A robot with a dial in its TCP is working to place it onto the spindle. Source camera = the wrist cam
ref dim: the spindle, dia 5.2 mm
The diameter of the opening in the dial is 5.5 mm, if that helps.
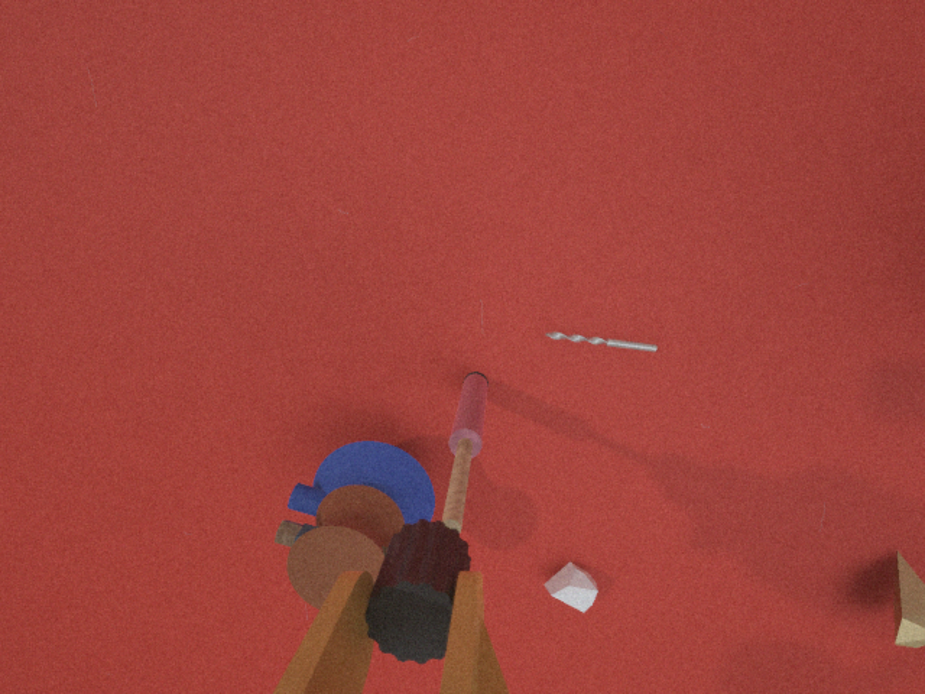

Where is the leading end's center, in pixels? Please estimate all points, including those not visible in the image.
[429, 555]
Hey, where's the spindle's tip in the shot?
[450, 528]
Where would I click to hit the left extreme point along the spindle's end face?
[440, 526]
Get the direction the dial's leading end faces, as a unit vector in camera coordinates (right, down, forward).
[0.07, -0.25, 0.97]
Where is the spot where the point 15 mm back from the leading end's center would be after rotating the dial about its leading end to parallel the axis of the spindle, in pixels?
[417, 608]
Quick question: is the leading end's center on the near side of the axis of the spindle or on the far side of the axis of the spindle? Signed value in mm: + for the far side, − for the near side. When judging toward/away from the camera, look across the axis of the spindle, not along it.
-1.4
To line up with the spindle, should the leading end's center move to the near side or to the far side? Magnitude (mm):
Far side, 1.4 mm
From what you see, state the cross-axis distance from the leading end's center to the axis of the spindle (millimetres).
4.0 mm
